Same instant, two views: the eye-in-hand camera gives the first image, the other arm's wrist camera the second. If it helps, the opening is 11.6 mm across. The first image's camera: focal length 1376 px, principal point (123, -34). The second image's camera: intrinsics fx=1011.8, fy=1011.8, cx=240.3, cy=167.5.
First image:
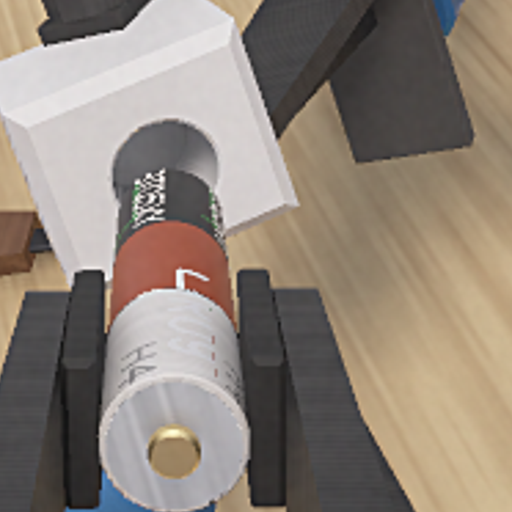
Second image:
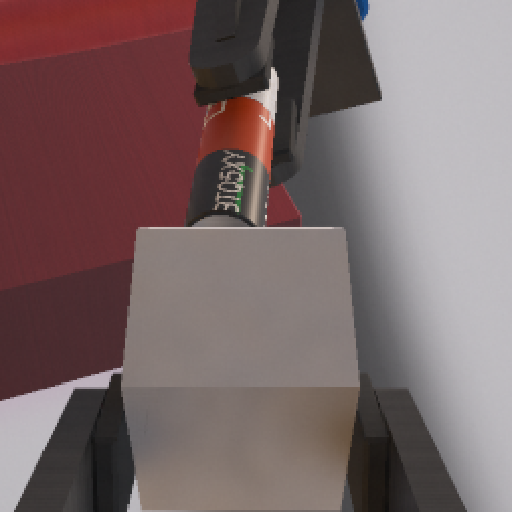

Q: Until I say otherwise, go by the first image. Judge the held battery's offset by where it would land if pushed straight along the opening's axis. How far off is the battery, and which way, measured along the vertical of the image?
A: 1.7 mm toward the bottom
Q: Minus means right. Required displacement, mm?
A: -1.7 mm
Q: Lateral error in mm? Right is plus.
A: -1.7 mm
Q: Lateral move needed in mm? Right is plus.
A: 1.7 mm
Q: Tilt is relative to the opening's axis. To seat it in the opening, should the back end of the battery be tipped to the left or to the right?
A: right
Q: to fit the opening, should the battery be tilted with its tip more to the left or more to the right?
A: left
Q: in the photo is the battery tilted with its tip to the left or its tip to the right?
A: right
